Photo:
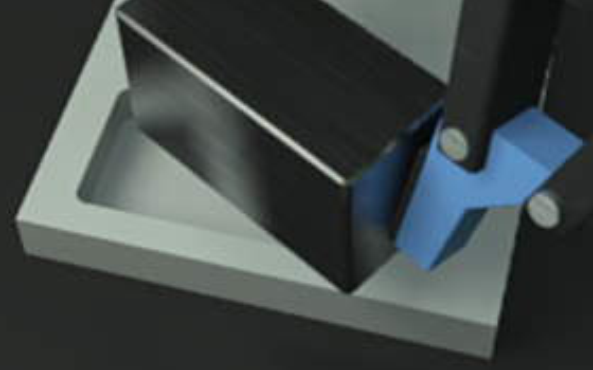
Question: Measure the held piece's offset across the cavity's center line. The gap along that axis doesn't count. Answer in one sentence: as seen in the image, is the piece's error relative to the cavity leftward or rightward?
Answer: Its error is rightward.
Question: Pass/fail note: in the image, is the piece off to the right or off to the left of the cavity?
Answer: Off to the right
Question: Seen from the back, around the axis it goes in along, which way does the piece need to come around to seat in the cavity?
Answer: Counterclockwise
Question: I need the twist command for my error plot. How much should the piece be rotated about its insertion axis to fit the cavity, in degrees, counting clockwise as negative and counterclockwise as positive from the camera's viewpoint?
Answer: 29°
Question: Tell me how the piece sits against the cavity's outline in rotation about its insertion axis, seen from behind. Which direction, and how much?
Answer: Clockwise, 29 degrees
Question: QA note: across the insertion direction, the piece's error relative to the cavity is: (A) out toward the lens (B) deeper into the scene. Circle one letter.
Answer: A
